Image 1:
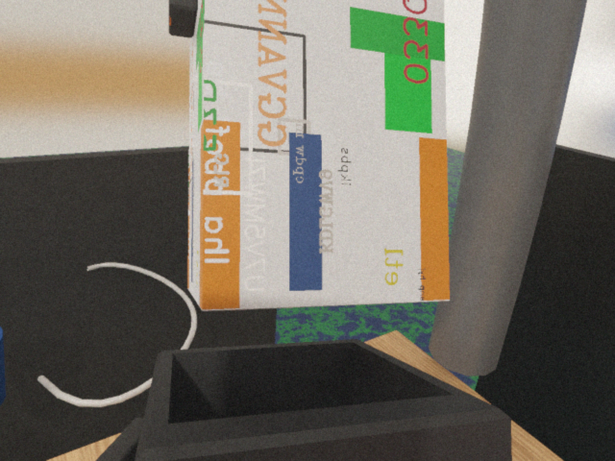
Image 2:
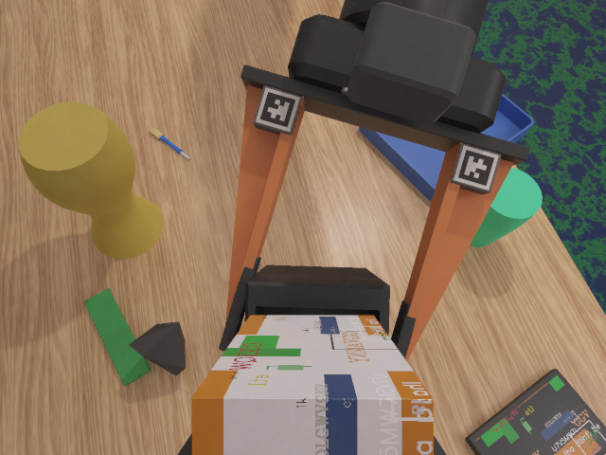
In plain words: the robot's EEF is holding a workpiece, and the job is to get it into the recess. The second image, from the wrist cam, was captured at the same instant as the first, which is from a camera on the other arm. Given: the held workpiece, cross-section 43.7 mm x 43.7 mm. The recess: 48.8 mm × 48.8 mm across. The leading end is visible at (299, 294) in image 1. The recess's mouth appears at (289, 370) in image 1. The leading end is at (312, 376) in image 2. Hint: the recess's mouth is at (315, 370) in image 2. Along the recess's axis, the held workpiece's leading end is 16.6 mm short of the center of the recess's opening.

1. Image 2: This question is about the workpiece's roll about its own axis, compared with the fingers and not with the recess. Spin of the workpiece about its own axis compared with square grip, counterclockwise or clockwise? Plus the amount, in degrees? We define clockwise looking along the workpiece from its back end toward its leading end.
0°
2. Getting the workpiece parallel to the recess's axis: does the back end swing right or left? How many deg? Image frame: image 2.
0°
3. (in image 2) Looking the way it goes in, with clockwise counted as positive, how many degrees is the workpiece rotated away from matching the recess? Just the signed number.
-2
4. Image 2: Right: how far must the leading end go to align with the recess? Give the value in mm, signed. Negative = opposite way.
1
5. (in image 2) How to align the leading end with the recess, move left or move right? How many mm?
1 mm right
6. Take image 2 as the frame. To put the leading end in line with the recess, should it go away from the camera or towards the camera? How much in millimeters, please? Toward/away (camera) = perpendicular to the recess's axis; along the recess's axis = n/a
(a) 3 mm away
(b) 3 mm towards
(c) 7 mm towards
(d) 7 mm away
a
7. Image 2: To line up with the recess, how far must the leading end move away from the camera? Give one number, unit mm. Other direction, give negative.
3
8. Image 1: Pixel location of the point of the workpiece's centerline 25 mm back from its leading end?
(299, 177)
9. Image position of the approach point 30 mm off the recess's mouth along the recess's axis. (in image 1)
(288, 231)
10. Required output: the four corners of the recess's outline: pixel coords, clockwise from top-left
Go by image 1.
(172, 353), (352, 342), (453, 394), (168, 423)
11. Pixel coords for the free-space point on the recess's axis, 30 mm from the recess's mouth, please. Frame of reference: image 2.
(316, 399)
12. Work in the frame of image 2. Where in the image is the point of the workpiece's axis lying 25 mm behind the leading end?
(312, 404)
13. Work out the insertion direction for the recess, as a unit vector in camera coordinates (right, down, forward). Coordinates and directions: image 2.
[0.02, 0.00, 1.00]
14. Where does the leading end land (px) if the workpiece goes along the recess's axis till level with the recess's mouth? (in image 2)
(312, 362)
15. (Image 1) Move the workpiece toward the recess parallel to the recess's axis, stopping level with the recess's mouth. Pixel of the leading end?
(299, 373)
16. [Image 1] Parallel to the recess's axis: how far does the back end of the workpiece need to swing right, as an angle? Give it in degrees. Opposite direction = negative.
0
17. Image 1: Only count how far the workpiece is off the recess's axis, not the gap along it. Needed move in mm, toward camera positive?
-3 mm
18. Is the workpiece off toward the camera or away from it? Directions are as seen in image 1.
toward
